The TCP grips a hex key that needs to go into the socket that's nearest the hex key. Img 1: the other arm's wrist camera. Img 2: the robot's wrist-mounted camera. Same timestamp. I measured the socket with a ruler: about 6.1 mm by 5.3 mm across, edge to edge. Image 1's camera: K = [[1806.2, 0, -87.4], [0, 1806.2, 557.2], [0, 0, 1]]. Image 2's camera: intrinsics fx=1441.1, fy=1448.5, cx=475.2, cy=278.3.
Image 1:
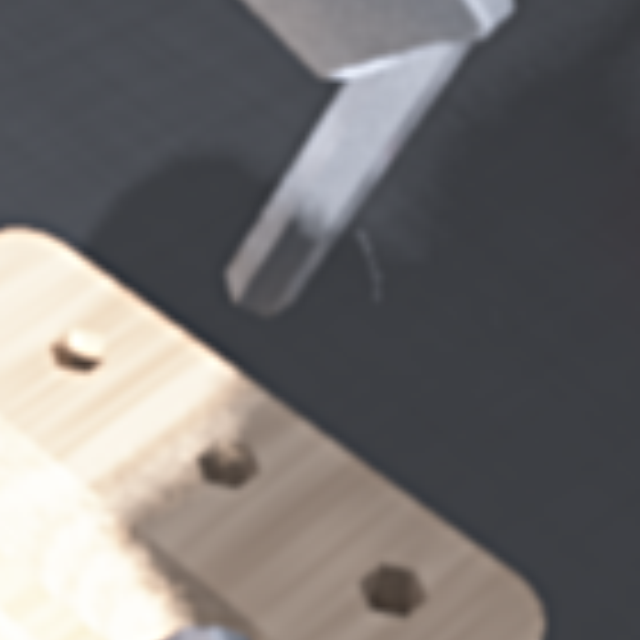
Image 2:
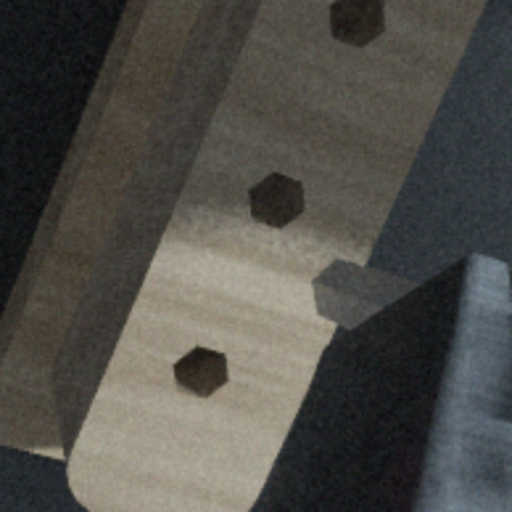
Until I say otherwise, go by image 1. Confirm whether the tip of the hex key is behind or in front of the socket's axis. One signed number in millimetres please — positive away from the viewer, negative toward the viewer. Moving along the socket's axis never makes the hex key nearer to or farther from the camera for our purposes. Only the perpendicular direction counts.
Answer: -0.6
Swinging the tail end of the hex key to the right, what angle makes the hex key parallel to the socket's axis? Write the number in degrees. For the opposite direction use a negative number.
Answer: -17
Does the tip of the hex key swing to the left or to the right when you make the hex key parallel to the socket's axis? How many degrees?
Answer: Right, 17°
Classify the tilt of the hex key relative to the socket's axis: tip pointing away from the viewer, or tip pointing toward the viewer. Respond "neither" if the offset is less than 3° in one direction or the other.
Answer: Away
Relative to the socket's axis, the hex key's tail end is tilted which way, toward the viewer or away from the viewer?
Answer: Toward
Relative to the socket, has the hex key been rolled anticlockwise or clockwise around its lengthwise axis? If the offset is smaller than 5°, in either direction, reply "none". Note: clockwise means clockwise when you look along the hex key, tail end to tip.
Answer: none
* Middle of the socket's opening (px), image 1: (227, 464)
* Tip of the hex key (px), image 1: (256, 290)
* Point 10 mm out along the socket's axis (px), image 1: (239, 389)
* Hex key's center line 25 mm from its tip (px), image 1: (399, 75)
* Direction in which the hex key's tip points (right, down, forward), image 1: [-0.22, 0.46, 0.86]
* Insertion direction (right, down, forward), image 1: [0.04, 0.60, 0.80]
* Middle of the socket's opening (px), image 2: (277, 200)
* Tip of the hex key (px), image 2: (341, 291)
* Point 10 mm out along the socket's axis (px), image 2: (300, 239)
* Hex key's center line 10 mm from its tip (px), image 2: (377, 305)
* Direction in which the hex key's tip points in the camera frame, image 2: [-0.36, -0.09, 0.93]
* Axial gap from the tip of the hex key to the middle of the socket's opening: 22.5 mm
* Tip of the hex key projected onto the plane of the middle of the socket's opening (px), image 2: (282, 197)
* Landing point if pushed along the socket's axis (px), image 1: (228, 469)
